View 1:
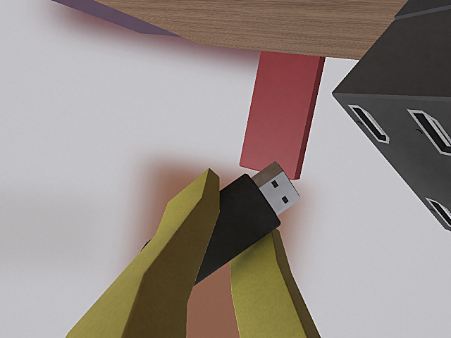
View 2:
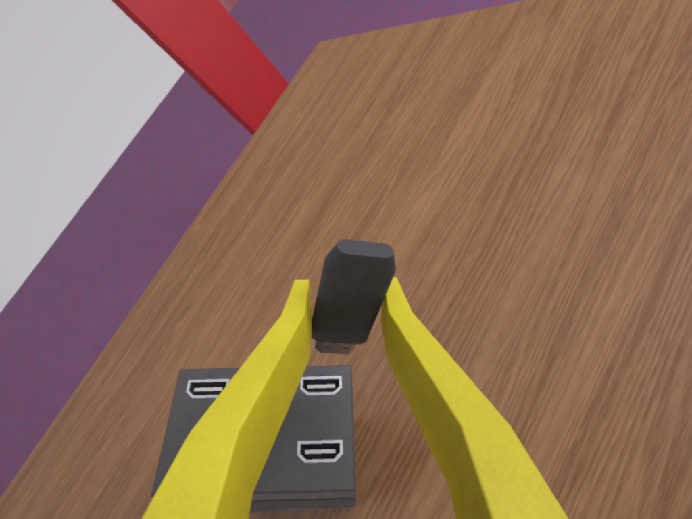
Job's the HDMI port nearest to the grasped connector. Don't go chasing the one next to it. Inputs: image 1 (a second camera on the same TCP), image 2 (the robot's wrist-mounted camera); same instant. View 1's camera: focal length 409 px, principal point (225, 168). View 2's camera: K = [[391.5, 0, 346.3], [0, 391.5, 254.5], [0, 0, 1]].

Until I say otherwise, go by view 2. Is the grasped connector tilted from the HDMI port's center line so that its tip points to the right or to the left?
Left
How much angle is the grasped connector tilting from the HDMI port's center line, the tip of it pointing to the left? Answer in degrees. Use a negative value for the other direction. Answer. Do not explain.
13
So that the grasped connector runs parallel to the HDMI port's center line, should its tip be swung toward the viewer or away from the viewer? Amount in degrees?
Away, 7°
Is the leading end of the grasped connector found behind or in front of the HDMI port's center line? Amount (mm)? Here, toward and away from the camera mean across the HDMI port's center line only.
Behind, 3.0 mm
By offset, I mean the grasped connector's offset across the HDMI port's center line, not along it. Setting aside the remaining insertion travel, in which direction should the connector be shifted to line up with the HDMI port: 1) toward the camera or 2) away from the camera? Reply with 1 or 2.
1
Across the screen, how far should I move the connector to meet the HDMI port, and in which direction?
7.0 mm to the left
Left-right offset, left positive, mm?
-7.0 mm
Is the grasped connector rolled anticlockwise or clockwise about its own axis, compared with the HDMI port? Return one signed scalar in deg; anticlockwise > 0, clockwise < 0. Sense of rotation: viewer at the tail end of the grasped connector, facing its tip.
0
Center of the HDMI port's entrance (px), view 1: (371, 124)
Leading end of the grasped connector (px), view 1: (289, 181)
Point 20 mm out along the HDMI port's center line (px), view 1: (328, 175)
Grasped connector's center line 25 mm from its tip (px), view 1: (220, 229)
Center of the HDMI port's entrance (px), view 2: (321, 385)
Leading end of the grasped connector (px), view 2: (334, 348)
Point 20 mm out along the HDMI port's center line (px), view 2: (317, 368)
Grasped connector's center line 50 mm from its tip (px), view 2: (365, 249)
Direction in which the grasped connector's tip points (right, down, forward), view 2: [-0.19, 0.68, 0.70]
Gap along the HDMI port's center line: 28.8 mm
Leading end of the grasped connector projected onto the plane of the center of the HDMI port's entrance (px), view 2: (336, 375)
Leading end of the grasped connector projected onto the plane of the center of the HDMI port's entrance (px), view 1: (350, 109)
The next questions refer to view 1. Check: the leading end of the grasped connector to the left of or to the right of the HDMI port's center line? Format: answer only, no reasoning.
Left
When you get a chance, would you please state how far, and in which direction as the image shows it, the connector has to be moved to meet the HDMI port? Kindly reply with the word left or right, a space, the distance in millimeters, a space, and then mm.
right 7.6 mm
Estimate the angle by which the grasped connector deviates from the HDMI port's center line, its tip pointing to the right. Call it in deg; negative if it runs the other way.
14
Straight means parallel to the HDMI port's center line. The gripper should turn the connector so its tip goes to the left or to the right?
So the tip goes to the left.
